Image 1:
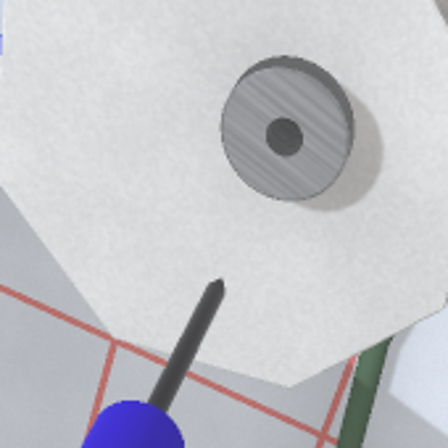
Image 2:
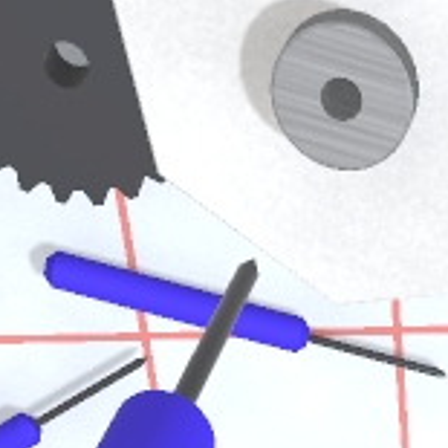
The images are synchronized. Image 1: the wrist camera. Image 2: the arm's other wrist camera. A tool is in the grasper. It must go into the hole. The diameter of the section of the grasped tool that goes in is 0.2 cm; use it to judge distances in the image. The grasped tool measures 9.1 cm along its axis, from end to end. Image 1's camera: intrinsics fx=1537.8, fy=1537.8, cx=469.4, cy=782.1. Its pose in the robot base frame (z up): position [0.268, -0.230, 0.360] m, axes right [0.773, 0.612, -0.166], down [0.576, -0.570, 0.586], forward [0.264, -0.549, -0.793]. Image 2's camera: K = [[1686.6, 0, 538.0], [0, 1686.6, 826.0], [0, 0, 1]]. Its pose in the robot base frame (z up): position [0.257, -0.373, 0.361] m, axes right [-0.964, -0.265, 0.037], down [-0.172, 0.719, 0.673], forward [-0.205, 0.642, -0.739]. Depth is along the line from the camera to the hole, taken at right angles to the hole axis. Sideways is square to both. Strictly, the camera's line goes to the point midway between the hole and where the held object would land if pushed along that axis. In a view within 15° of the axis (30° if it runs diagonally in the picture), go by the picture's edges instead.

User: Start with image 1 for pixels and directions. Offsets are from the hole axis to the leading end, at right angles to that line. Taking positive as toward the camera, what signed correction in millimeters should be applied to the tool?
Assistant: -0.7 mm
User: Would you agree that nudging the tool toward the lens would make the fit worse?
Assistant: Yes
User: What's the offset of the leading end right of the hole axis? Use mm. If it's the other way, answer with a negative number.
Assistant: 0.8
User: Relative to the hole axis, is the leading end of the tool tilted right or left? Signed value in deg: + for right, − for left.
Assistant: 0
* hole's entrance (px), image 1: (284, 137)
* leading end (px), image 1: (221, 279)
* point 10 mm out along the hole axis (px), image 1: (270, 164)
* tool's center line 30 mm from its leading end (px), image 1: (152, 415)
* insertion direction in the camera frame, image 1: [0.08, -0.65, 0.76]
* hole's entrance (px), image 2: (341, 99)
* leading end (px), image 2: (253, 260)
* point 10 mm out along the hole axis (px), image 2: (326, 128)
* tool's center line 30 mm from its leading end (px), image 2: (179, 407)
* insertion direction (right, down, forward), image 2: [0.08, -0.65, 0.76]
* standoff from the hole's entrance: 44.8 mm
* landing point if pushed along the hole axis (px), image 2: (334, 104)
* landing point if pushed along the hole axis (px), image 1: (292, 135)
